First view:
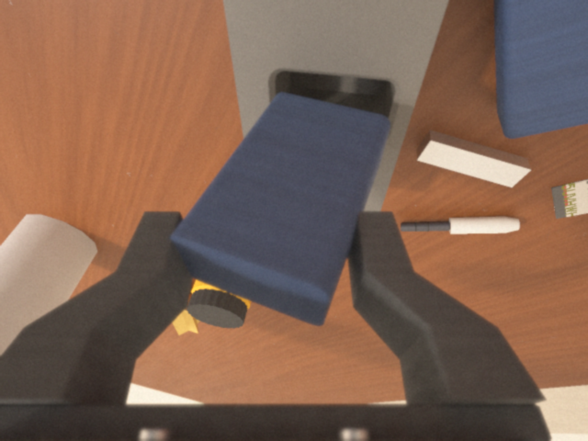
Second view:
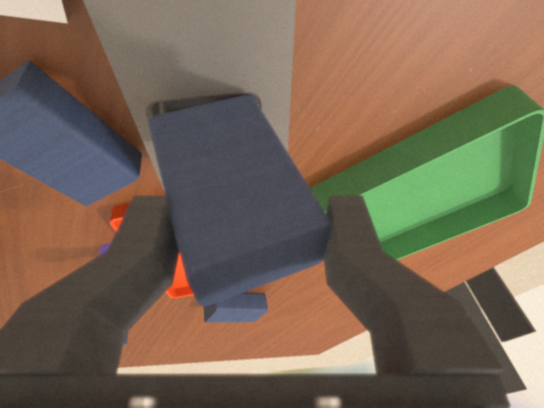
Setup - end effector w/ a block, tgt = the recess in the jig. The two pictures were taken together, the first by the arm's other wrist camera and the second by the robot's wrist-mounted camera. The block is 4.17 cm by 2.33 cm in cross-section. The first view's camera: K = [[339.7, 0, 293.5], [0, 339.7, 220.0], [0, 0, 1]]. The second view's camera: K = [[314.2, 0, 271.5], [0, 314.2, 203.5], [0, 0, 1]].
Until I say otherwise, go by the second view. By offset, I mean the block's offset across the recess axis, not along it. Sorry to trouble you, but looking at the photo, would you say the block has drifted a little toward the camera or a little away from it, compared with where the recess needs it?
toward

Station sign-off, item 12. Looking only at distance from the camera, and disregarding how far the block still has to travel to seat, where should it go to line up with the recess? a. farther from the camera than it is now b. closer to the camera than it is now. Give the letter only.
a

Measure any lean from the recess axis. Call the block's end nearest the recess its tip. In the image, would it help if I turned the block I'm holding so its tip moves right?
Yes

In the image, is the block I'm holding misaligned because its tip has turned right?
No
